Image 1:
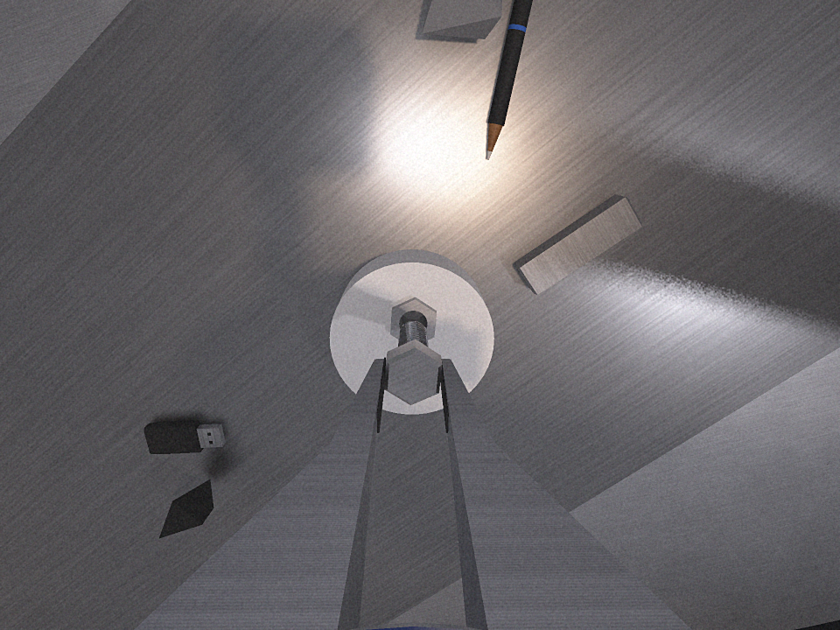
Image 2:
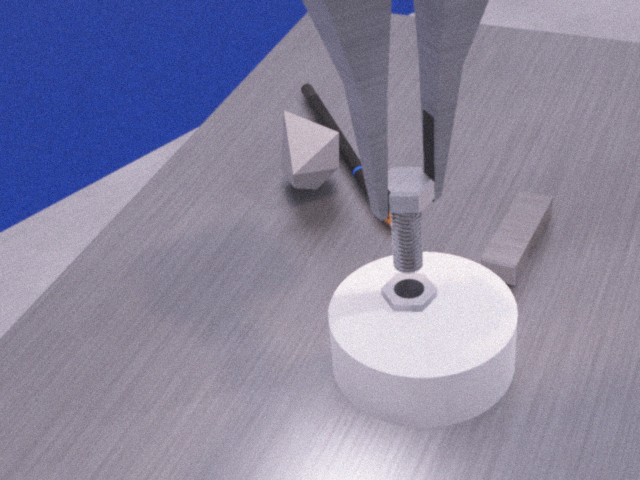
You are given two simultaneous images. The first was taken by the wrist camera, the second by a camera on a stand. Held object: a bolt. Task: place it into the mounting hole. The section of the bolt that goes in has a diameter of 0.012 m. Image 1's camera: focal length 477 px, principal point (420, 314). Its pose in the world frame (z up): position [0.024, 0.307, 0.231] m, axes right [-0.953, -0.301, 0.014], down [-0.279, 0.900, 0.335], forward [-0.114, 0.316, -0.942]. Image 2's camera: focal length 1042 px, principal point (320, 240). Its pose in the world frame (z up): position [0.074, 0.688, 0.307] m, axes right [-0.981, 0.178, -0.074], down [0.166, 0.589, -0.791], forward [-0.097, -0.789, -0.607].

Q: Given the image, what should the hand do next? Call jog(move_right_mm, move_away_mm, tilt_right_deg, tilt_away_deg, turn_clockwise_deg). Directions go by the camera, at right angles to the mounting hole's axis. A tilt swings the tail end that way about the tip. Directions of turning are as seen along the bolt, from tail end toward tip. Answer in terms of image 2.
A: jog(0.1, -0.1, 0, 0, 0)
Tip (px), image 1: (413, 333)
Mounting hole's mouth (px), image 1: (413, 324)
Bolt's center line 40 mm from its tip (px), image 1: (412, 377)
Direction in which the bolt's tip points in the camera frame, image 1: [-0.01, -0.33, 0.94]
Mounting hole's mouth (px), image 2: (409, 288)
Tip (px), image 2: (408, 265)
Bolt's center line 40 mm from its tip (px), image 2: (405, 181)
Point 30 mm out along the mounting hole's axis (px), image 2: (407, 228)
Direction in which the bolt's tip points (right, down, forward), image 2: [0.08, 0.79, 0.60]
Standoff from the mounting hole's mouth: 12 mm
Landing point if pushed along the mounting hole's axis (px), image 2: (408, 288)
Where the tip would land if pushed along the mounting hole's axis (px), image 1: (413, 323)
